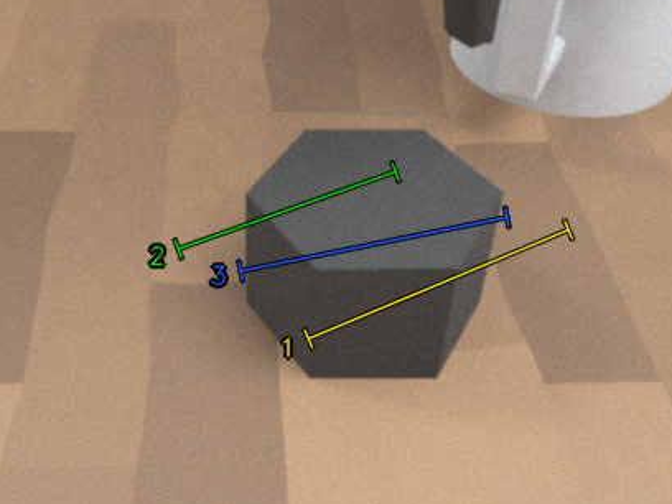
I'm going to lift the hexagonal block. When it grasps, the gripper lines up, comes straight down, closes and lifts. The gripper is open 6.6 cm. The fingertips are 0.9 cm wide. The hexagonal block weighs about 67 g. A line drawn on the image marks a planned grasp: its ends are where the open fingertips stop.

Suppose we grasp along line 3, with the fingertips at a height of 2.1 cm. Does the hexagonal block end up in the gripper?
Yes
